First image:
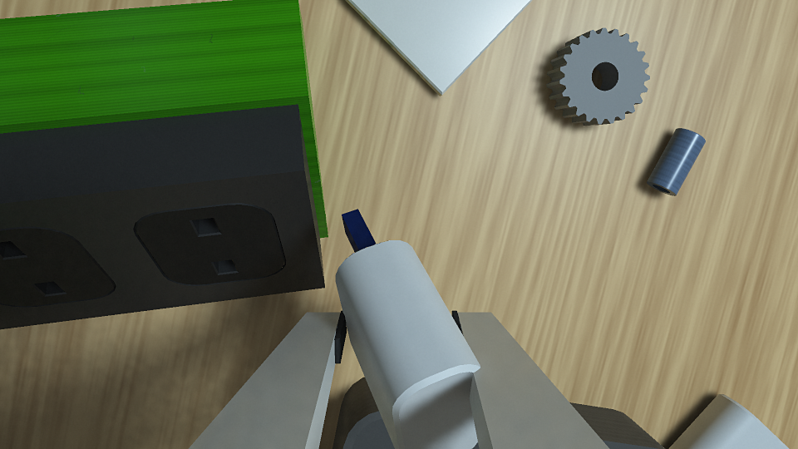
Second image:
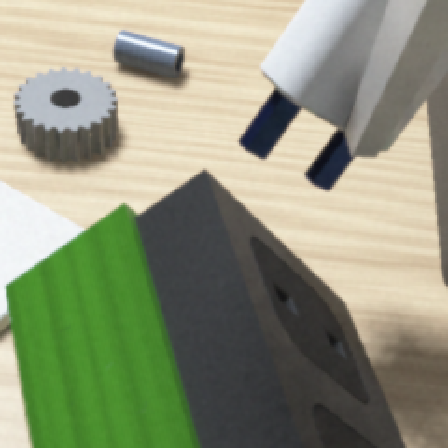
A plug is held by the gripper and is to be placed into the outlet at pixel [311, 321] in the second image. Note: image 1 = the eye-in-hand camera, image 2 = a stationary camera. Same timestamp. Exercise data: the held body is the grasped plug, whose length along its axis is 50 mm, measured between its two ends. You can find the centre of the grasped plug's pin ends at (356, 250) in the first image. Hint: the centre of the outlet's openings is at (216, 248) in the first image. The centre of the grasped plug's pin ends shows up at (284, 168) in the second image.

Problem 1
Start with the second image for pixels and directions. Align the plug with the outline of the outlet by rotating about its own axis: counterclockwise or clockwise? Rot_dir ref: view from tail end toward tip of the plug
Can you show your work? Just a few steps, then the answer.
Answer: Across its tip, its midline runs from (240, 146) to (324, 188)
Matched to the outlet, that would run from (239, 145) to (325, 190)
So it's rolled about 2° counterclockwise
Answer: clockwise
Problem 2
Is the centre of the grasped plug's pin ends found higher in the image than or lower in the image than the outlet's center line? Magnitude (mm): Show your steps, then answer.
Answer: Tip at (284, 168), outlet at (311, 321)
Gap along the axis ≈ 9.8 mm
Pushed straight in, it lands at (249, 192)
Its miss has a component of 141.6 px up in the image
Scale that way ≈ 4.5 px/mm
Offset = 141.6 / 4.5 = 31.5 mm
Answer: higher, 31.5 mm
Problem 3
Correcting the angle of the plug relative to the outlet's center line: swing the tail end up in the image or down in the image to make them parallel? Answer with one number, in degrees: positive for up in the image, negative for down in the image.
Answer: -20
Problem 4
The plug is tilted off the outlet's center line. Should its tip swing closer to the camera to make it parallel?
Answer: yes
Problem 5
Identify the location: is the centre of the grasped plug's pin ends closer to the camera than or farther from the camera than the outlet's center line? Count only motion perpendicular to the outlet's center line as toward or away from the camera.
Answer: farther
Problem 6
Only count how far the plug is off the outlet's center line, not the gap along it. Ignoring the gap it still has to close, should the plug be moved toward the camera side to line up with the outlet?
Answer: Yes
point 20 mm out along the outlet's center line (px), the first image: (216, 321)
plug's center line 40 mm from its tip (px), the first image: (422, 386)
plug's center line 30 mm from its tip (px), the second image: (362, 59)
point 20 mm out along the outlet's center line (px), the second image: (388, 272)
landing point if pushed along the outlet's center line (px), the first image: (352, 216)
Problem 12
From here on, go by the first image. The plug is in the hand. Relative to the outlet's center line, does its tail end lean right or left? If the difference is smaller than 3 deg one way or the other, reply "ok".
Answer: right
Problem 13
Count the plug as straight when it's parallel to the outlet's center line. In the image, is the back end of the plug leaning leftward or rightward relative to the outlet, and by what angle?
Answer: Rightward, 12°
